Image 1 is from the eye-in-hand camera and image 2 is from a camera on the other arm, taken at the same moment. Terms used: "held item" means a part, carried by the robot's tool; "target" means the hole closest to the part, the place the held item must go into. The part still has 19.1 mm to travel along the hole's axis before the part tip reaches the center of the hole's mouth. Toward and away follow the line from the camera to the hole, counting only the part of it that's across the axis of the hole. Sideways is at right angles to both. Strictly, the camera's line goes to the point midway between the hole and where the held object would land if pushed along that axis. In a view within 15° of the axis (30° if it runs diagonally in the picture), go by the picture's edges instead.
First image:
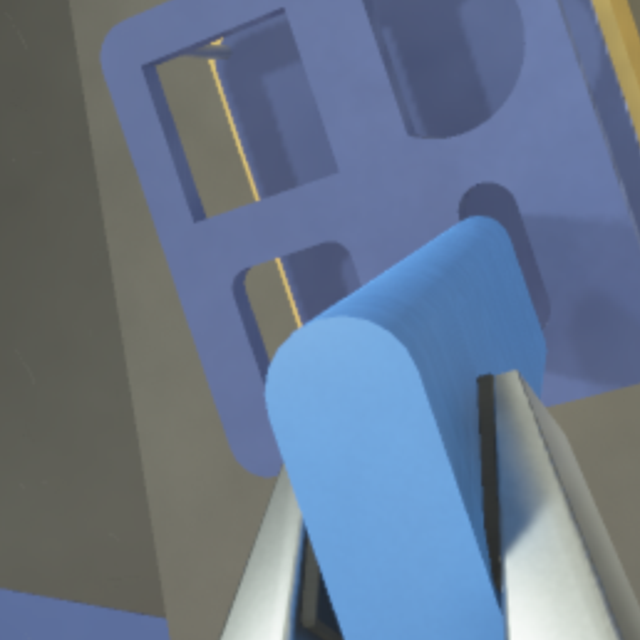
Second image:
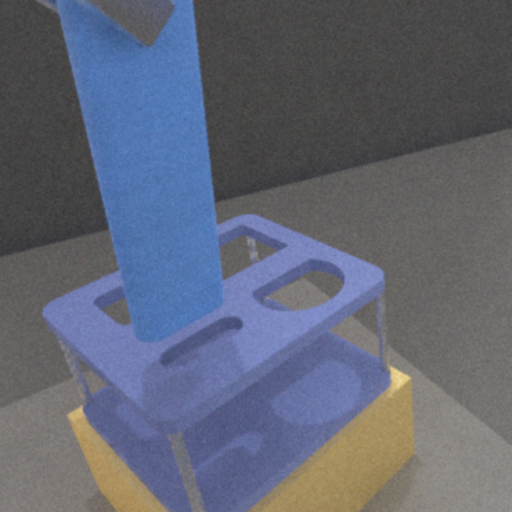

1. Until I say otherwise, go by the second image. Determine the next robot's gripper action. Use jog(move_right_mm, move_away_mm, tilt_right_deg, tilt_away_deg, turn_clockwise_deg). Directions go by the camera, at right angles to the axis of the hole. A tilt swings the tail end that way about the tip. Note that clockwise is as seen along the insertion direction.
jog(6.0, 2.8, -4, 9, 0)
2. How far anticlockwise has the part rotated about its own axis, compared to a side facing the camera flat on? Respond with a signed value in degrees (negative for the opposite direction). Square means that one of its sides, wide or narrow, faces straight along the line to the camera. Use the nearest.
27
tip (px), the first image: (496, 299)
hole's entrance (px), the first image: (504, 260)
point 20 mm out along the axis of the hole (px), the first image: (485, 273)
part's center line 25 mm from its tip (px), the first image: (487, 315)
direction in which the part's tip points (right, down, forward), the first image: [0.13, -0.04, 0.99]
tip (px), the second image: (181, 314)
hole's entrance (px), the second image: (202, 340)
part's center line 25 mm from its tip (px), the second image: (173, 270)
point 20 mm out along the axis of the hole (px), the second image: (193, 305)
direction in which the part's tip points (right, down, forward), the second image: [-0.08, 0.83, 0.55]
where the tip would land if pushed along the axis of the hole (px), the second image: (190, 348)
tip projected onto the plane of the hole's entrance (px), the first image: (512, 284)
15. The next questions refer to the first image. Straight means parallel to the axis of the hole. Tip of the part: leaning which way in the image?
Left
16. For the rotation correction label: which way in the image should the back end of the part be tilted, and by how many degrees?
Left, 9°
